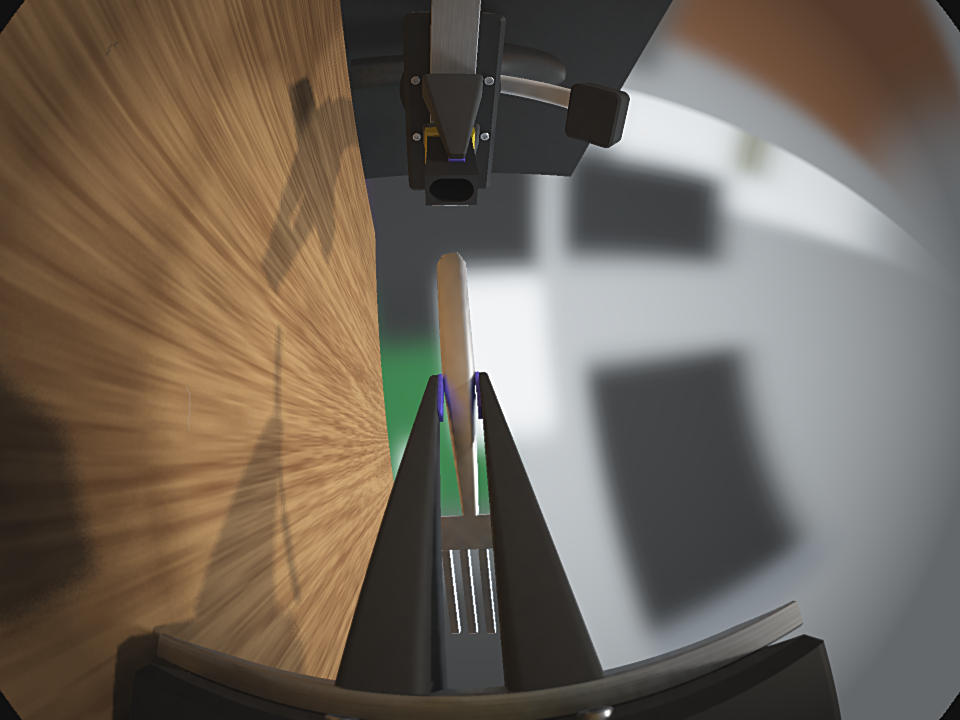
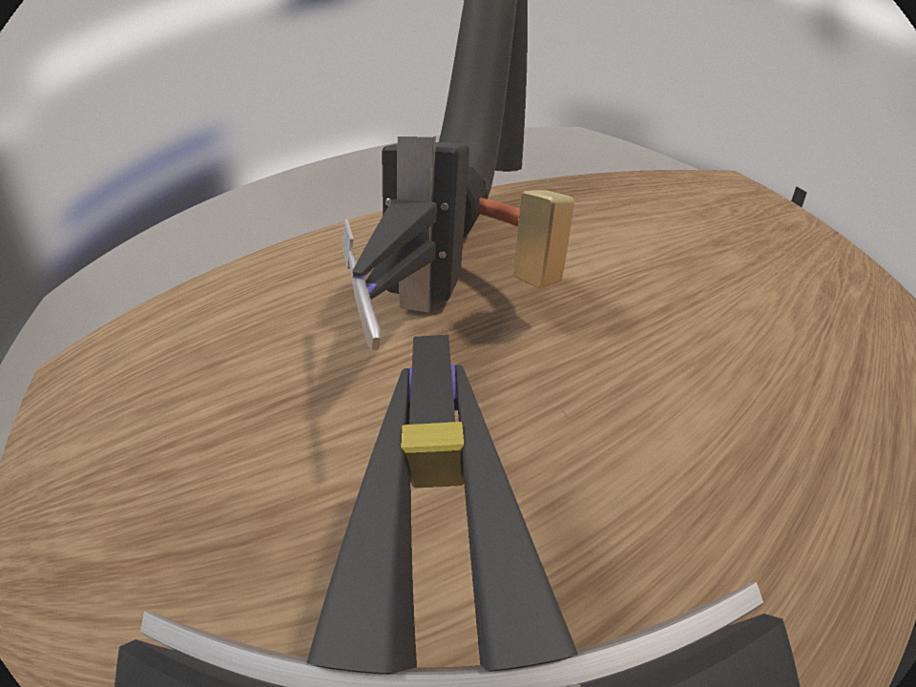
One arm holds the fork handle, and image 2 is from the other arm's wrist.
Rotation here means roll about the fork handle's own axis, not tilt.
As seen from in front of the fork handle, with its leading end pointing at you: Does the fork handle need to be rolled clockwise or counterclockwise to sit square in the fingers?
counterclockwise
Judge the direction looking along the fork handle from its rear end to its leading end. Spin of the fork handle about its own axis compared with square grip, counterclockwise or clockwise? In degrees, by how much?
counterclockwise, 10°
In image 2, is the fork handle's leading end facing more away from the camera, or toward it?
toward
